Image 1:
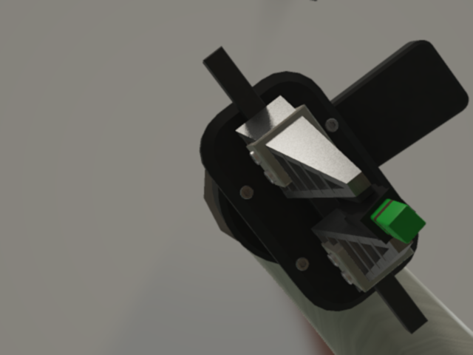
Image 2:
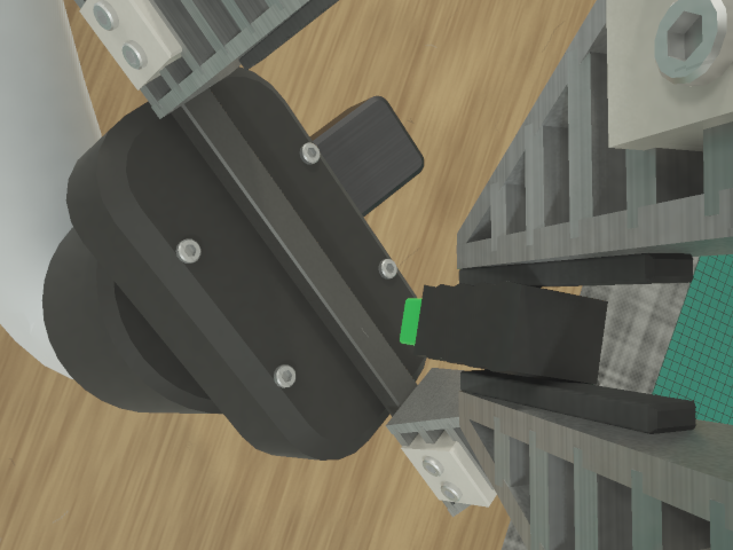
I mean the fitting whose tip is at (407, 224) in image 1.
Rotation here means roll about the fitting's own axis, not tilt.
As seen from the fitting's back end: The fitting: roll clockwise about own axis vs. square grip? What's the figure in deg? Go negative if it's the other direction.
10
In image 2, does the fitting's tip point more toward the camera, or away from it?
away
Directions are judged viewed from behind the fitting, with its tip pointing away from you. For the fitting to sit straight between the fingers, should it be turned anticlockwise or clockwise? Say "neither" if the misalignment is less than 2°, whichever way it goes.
anticlockwise
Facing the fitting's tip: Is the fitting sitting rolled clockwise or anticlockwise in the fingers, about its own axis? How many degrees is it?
anticlockwise, 10°
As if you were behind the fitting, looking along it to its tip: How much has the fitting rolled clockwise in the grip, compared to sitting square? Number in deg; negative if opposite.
10
